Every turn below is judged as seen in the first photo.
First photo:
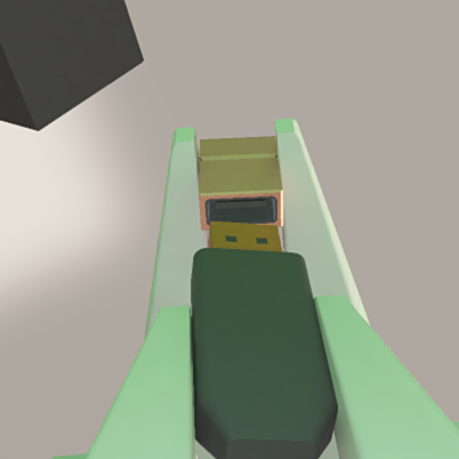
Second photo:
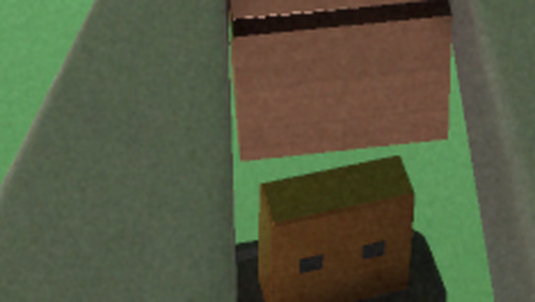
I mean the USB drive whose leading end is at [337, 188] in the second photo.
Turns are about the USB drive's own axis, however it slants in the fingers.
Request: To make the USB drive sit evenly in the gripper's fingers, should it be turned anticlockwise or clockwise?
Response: anticlockwise
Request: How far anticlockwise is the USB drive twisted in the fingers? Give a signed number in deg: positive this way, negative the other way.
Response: -9
